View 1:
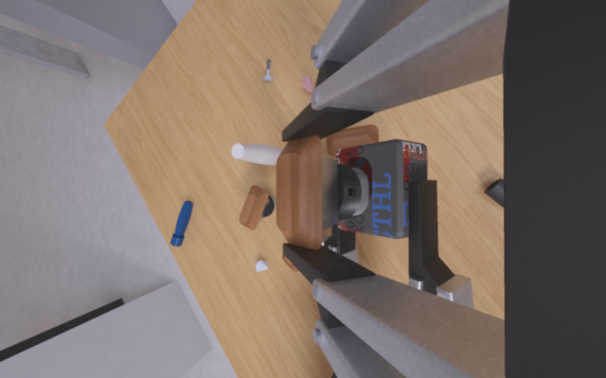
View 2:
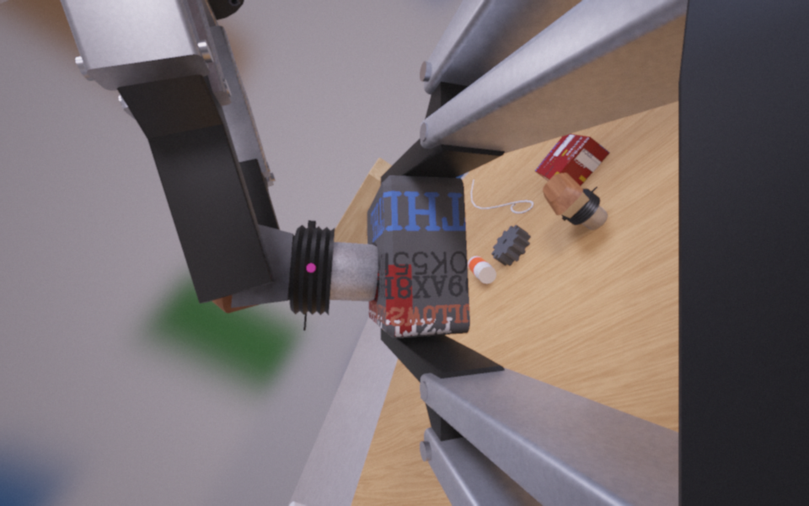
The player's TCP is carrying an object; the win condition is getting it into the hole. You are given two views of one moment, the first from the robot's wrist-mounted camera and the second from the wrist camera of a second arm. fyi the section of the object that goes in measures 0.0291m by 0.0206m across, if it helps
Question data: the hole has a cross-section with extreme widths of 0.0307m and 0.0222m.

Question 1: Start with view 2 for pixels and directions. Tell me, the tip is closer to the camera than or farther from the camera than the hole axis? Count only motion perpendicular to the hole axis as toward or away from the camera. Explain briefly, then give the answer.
View 2: tip at (372, 273), hole at (373, 273)
View 1: tip at (355, 191), hole at (356, 181)
Let g be the gap along the axis, d the offset away from view 2's camera, and s the offset downward in view 2
s ≈ 0.0 mm
In view 2 it looks 0.1 mm out along the axis: 0.99 g + 0.12 d = 0.1
In view 1 it looks 6.6 mm across the axis (down is positive): -1.0 d + 0.01 s = 6.6
Solving: g = 0.9 mm, d = -6.6 mm
Final answer: closer
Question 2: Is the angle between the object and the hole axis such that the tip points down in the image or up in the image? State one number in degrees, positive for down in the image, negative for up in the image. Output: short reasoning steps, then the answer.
Tip at (372, 273)
30 mm back along its center line: (289, 268)
If it were straight, that would be at (289, 275)
The difference has a component of 6.7 px up in the image
At about 2.8 px/mm, that's 6.7 / 2.8 = 2.4 mm
Its back end leans asin(2.4 / 30) = 5° that way, so its tip points down in the image
Final answer: +5
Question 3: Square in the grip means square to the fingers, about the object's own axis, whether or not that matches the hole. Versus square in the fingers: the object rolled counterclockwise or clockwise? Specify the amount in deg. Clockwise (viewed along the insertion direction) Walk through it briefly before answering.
Across its tip, its midline runs from (371, 299) to (374, 247)
Square in the fingers, that would run from (371, 299) to (374, 247)
So it's rolled about 0°
Final answer: 0°
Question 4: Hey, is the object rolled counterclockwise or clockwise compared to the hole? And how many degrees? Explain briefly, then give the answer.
Across its tip, its midline runs from (371, 299) to (374, 247)
Matched to the hole, that would run from (371, 299) to (374, 247)
So it's rolled about 0°
Final answer: 0°
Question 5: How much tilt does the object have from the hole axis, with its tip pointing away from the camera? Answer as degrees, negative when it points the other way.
0
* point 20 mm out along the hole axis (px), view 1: (332, 180)
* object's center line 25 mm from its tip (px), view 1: (327, 192)
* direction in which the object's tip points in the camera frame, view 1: [0.76, 0.00, 0.64]
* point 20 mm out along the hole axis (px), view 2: (321, 274)
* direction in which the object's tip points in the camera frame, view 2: [0.98, 0.07, 0.20]
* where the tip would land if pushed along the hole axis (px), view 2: (375, 273)
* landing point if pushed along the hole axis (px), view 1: (356, 191)
